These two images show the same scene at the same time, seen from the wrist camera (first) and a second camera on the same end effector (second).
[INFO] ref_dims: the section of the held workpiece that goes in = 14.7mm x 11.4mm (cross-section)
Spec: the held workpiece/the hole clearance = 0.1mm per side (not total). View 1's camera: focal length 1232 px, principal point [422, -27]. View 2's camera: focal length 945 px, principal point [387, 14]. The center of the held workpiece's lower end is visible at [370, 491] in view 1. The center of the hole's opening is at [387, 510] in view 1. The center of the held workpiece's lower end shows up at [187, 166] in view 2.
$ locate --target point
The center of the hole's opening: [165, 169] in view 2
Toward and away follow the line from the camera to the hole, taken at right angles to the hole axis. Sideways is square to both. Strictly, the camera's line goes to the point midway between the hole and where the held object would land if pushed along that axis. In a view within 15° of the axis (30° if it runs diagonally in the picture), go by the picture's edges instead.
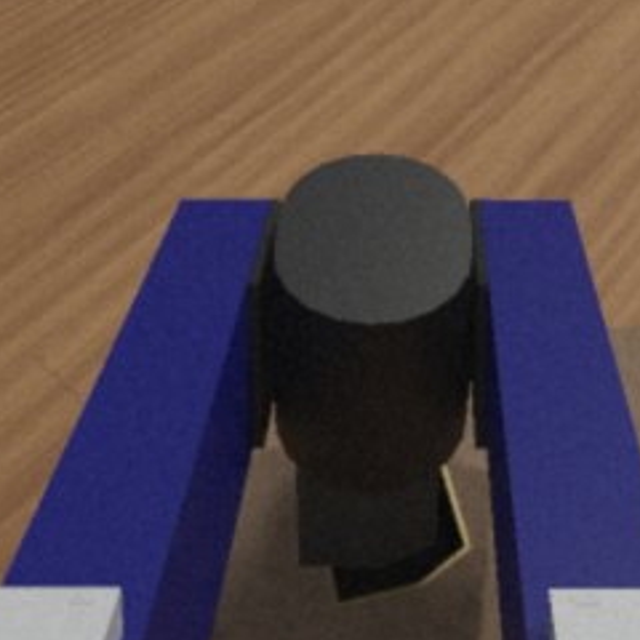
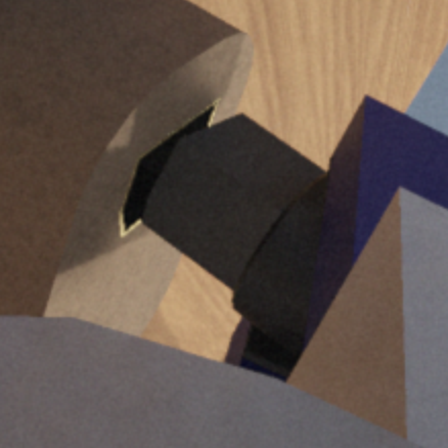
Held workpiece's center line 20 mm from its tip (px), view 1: [372, 335]
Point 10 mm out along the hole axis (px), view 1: [381, 435]
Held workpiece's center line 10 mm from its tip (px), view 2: [261, 219]
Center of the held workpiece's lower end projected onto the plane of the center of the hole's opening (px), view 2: [173, 157]
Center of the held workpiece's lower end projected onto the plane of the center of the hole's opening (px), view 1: [371, 505]
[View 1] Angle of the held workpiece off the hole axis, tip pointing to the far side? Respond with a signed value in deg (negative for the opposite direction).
1
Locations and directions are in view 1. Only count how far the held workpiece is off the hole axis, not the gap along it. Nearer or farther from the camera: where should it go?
nearer
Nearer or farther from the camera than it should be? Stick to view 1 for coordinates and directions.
farther
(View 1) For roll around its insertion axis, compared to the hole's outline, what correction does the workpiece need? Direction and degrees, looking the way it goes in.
Counterclockwise 14°
